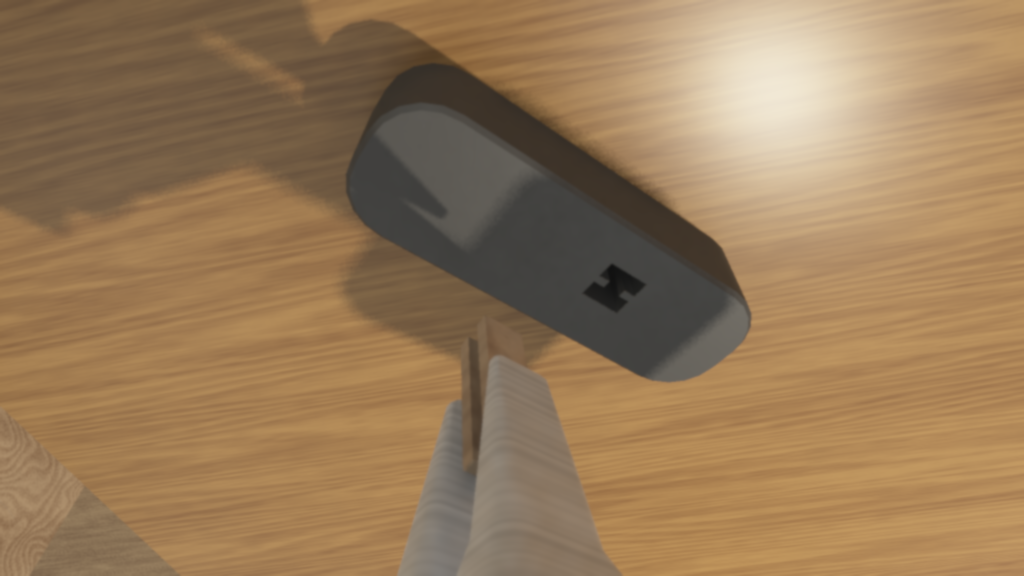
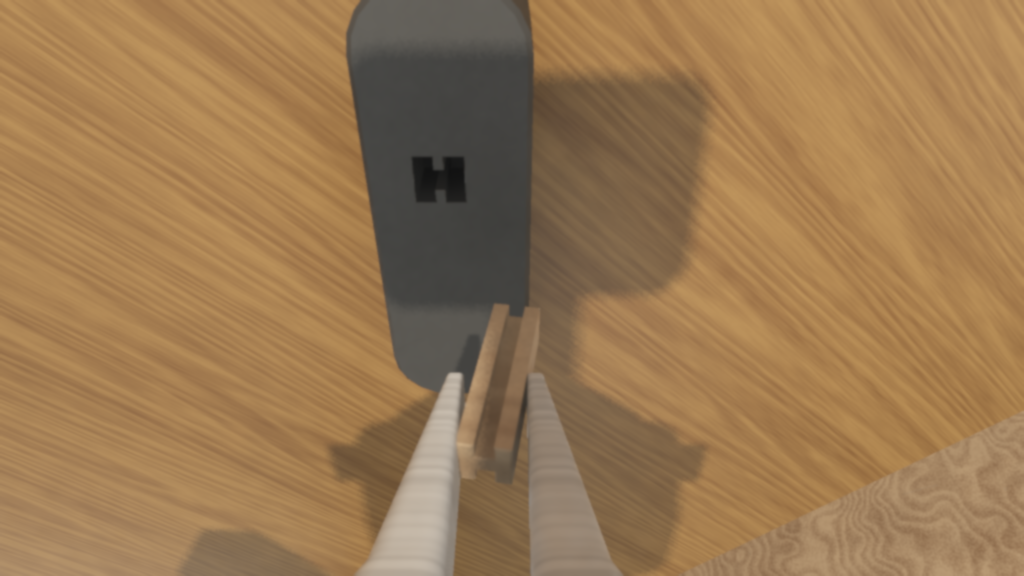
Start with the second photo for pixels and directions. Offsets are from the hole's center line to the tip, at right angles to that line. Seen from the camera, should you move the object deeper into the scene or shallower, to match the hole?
Shallower
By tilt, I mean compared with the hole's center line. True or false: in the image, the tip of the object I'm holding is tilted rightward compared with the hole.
True
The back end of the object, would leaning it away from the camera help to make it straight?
No
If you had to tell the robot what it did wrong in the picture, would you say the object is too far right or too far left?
I'd say it's too far right.
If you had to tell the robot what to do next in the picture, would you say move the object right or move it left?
I'd say move it left.
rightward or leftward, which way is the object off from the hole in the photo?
rightward
